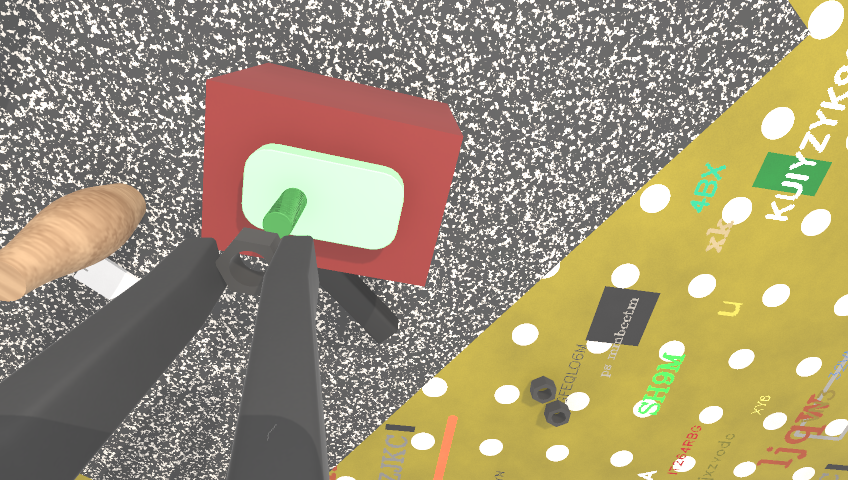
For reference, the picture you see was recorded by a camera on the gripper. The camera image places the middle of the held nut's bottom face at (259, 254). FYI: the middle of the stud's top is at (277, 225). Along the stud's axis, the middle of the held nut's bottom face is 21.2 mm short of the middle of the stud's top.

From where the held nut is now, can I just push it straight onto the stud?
Yes. It's lined up and straight, so guide it straight on.

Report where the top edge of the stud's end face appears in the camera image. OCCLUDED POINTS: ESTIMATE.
(275, 212)

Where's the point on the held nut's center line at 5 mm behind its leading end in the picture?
(253, 263)

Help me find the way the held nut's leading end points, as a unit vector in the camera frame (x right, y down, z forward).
[-0.04, -0.42, 0.91]

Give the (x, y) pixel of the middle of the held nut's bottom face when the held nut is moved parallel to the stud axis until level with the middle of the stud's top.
(277, 225)
